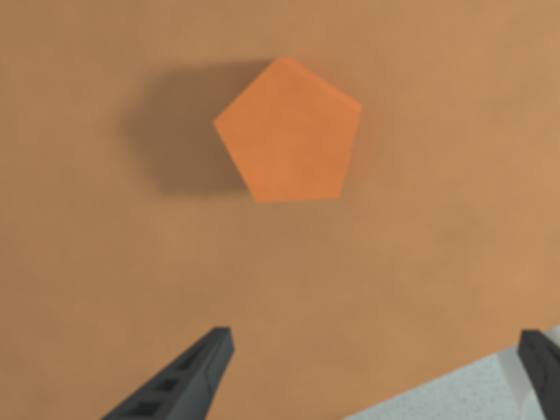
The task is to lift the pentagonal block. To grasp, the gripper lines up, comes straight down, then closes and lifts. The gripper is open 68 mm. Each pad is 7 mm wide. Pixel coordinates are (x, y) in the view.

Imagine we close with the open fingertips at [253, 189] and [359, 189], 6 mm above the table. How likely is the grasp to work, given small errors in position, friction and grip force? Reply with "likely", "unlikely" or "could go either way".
could go either way
